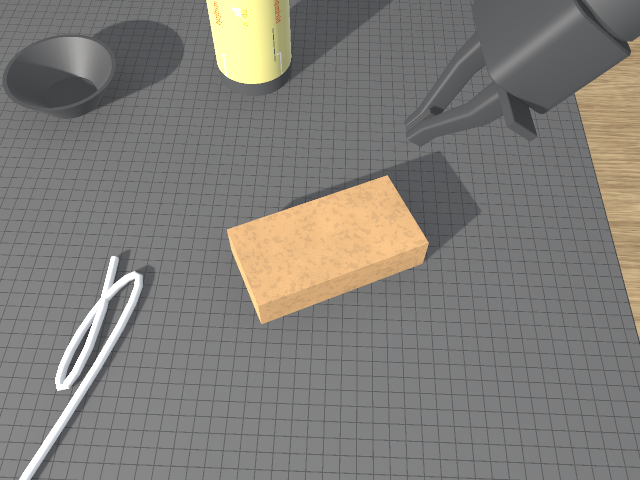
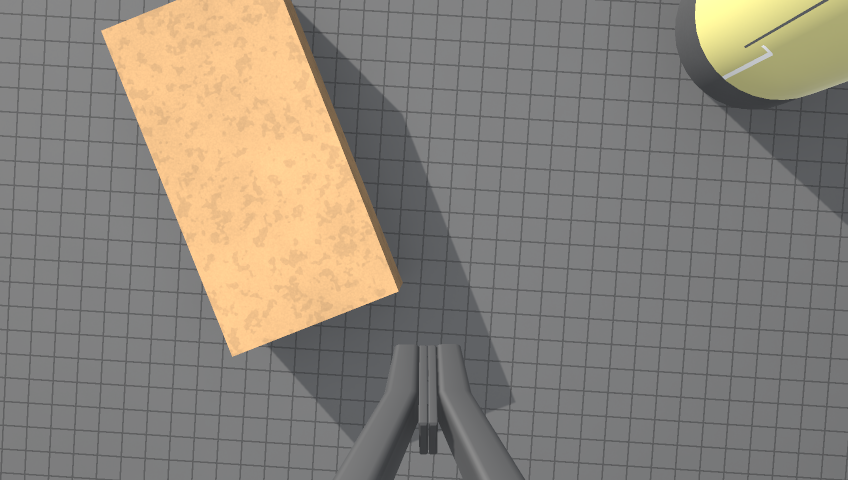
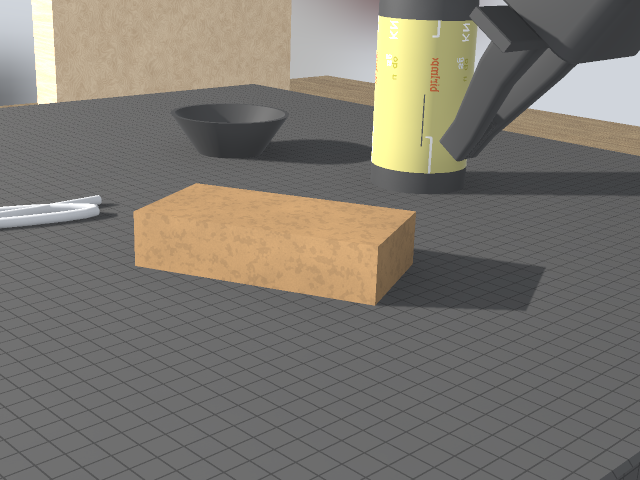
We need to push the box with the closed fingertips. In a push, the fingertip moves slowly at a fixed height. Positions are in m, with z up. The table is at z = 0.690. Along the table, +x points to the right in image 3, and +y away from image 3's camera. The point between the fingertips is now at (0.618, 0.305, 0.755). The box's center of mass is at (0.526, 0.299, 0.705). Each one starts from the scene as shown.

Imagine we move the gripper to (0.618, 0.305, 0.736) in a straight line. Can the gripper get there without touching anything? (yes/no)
yes

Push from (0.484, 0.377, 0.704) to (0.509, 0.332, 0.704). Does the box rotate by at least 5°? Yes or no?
Yes

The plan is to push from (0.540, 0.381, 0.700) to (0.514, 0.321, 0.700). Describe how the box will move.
It slides, and turns counterclockwise by about 5° (seen from above).

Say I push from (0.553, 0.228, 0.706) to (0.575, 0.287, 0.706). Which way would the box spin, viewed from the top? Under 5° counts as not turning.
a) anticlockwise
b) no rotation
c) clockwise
a
